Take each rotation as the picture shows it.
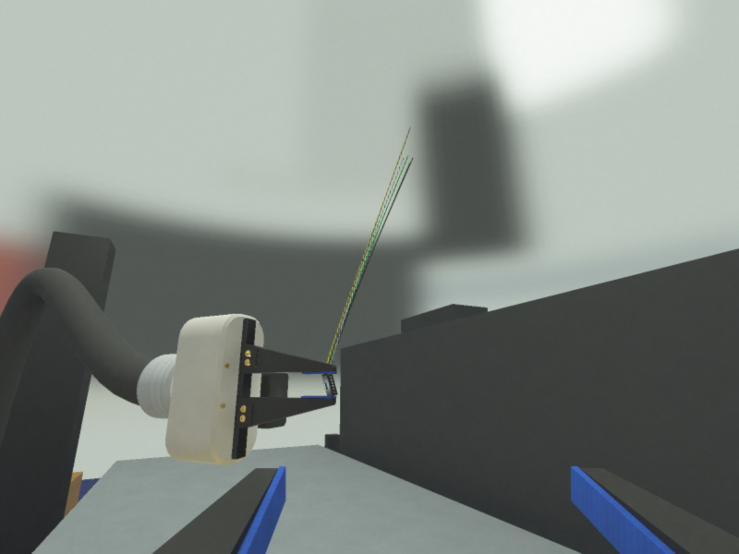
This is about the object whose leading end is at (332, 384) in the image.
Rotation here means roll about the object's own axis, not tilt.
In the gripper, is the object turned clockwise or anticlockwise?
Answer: Anticlockwise

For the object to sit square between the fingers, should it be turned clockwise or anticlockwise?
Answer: Clockwise
